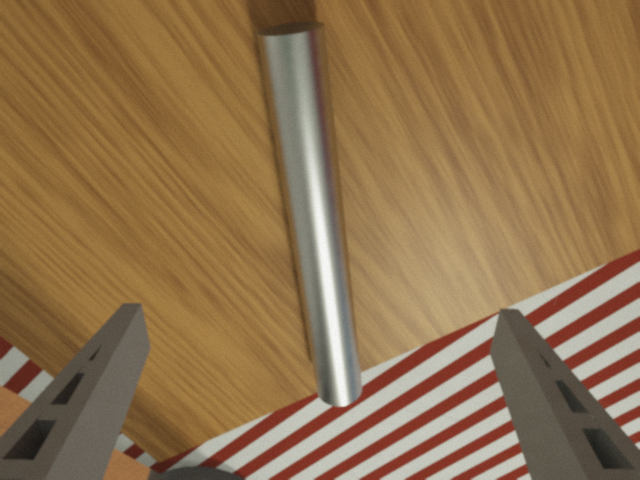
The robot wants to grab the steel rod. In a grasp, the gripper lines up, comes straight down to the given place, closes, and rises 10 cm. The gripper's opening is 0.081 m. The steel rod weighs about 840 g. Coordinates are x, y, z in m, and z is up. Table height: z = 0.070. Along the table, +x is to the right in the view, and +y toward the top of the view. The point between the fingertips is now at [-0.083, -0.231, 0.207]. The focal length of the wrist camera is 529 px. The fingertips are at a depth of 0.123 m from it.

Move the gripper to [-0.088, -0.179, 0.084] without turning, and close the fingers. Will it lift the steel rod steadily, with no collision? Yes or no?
No

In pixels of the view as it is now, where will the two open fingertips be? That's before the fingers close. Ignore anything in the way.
[204, 5] and [417, 8]

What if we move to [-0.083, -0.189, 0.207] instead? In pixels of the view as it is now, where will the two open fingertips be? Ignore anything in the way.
[108, 155] and [532, 161]

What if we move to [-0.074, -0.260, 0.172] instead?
[220, 322] and [476, 326]

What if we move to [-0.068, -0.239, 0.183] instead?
[229, 289] and [520, 294]
